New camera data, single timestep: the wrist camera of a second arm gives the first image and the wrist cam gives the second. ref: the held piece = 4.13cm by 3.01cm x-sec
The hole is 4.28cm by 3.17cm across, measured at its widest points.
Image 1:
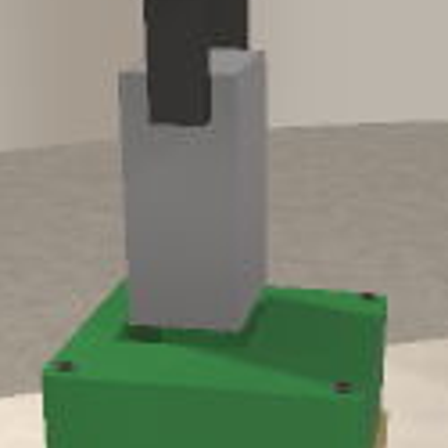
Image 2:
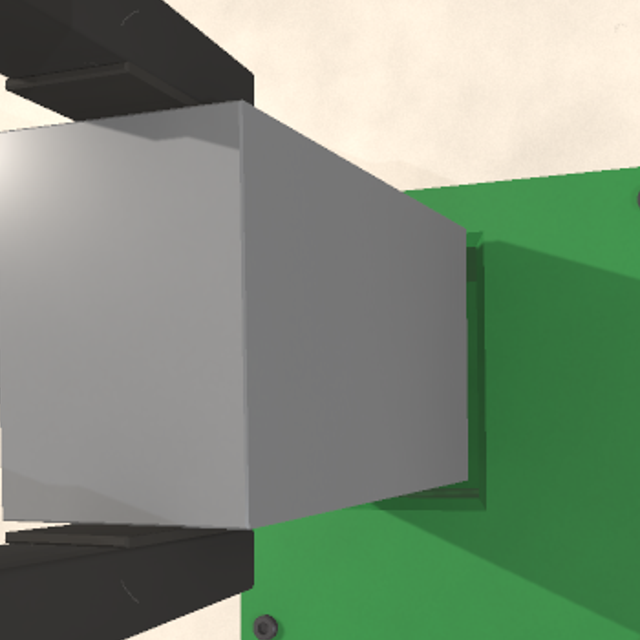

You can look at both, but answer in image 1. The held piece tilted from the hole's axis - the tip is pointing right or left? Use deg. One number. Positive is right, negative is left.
0
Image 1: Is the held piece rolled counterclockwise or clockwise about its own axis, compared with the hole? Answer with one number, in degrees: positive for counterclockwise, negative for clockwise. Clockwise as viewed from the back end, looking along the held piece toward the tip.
-1
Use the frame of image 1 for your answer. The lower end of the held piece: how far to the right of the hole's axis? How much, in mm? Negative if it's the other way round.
1
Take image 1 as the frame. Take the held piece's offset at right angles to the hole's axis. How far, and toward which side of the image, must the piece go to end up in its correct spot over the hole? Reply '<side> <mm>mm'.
left 1mm
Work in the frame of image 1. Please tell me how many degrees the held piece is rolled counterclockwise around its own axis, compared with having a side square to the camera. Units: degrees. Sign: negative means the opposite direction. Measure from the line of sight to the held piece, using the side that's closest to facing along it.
-13
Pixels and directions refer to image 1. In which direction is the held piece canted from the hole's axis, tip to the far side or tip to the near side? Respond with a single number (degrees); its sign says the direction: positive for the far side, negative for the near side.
2
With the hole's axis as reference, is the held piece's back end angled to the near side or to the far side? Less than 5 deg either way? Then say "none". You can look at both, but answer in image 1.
none
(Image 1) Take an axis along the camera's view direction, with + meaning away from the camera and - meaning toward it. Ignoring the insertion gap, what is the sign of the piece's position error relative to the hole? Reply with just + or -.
+
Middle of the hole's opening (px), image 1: (196, 316)
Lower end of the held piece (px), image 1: (201, 302)
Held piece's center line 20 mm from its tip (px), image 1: (199, 234)
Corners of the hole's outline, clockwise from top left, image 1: (160, 289), (265, 296), (238, 346), (121, 338)
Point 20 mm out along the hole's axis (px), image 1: (195, 247)
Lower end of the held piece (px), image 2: (383, 357)
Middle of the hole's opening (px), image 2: (386, 374)
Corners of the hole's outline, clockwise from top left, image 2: (303, 257), (472, 244), (475, 499), (306, 497)
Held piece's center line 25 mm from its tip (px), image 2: (314, 348)
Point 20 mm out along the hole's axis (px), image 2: (335, 366)
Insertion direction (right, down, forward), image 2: [0.32, 0.00, 0.95]
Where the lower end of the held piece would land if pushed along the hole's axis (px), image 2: (390, 359)
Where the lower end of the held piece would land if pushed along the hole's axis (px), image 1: (201, 313)
